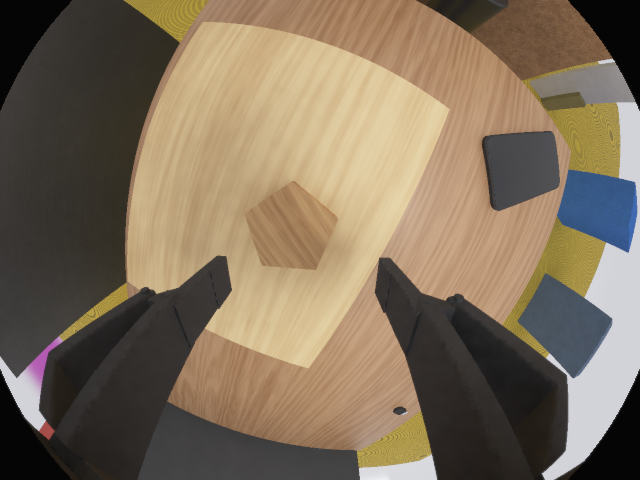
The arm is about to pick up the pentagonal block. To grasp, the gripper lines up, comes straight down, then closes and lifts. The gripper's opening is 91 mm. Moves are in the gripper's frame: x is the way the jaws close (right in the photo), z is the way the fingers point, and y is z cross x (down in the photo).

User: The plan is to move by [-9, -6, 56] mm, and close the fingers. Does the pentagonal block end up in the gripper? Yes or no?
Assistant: Yes

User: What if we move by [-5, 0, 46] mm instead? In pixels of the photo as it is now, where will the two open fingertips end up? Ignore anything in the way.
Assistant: [244, 248] and [356, 249]

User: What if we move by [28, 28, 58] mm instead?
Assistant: [287, 274] and [386, 273]

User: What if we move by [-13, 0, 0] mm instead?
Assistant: [211, 272] and [355, 276]
